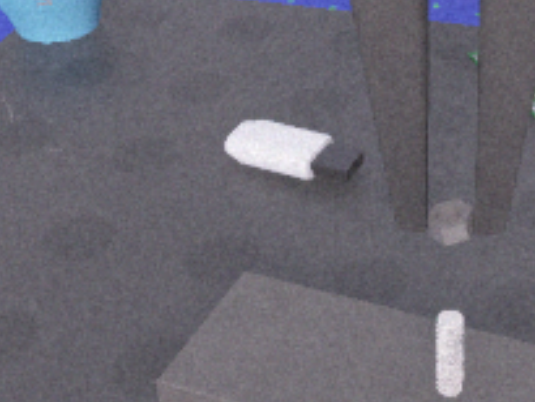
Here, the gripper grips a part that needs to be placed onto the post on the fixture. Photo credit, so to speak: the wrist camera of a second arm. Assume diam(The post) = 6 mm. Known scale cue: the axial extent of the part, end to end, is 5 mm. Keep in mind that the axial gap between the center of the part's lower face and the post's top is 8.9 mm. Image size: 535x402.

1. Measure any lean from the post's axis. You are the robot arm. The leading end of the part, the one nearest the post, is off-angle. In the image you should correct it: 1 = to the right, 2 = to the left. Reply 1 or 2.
2
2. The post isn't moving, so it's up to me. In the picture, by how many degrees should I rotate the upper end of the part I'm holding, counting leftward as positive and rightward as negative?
-12°
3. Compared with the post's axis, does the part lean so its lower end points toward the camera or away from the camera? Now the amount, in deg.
Away, 1 degree
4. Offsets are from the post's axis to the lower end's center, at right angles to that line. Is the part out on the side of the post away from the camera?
Yes
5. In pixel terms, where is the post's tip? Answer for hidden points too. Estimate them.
(450, 318)
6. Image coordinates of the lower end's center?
(453, 231)
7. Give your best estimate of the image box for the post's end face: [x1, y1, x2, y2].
[437, 309, 463, 327]
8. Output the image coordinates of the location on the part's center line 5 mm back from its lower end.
(449, 214)
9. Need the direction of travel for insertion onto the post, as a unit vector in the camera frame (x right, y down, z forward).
[-0.02, 0.80, 0.60]
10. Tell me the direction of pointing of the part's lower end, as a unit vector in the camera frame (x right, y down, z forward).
[0.19, 0.78, 0.60]
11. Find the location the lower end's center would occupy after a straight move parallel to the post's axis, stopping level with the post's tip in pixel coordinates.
(453, 261)
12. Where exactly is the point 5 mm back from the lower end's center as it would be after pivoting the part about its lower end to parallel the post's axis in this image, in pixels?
(453, 213)
